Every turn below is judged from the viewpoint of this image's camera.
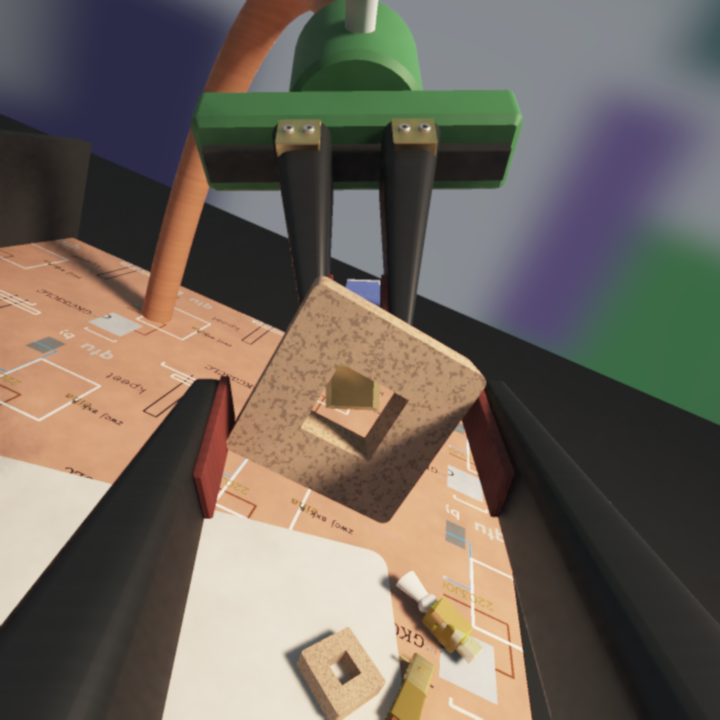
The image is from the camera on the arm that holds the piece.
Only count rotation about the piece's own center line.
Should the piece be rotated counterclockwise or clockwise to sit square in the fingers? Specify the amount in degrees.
29 deg counterclockwise
